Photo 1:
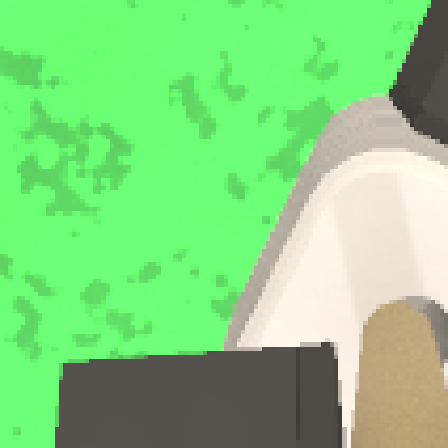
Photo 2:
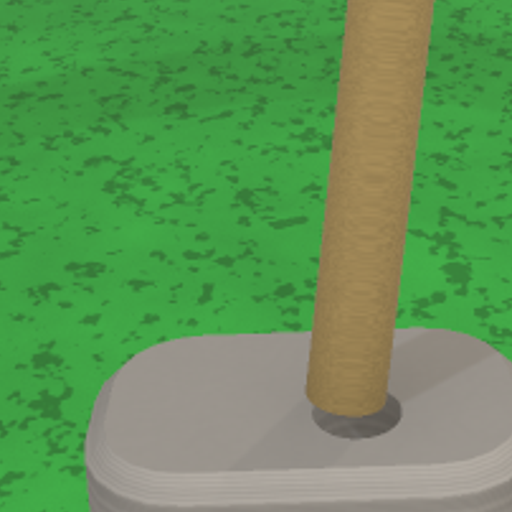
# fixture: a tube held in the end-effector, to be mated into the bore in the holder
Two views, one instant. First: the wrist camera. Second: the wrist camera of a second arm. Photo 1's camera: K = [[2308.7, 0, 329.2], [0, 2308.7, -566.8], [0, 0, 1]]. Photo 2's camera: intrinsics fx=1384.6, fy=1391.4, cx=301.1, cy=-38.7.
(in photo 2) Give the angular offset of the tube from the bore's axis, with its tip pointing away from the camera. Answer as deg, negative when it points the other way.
-4

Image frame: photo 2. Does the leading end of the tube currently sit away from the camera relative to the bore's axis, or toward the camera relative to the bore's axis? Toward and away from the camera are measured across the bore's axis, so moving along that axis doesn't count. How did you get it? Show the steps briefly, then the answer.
Photo 2: tip at [345, 395], bore at [357, 411]
Photo 1: tip at [397, 339], bore at [415, 336]
Let g be the gap along the axis, d the offset away from photo 2's camera, and s the offset to the right in photo 2
s ≈ -0.8 mm
In photo 2 it looks 1.3 mm out along the axis: 0.84 g + 0.55 d = 1.3
In photo 1 it looks -1.6 mm across the axis (right is positive): -0.85 d + 0.52 s = -1.6
Solving: g = 0.6 mm, d = 1.4 mm
Answer: away

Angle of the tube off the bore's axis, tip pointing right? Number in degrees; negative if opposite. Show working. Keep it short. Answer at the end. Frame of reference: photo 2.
Tip at [345, 395]
20 mm back along its center line: [373, 150]
If it were straight, that would be at [336, 156]
The difference has a component of 37.2 px right
At about 13.38 px/mm, that's 37.2 / 13.38 = 2.8 mm
Its rear end leans asin(2.8 / 20) = 8° that way, so its tip points left
Answer: -8
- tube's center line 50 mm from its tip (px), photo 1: [402, 399]
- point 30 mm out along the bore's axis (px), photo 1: [421, 434]
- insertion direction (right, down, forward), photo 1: [0.02, 0.14, 0.99]
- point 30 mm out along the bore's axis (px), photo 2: [344, 42]
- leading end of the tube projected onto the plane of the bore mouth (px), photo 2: [345, 402]
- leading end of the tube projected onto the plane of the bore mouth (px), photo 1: [397, 338]

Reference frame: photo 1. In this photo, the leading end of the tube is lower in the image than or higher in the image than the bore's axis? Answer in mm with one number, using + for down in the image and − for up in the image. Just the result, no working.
0.1
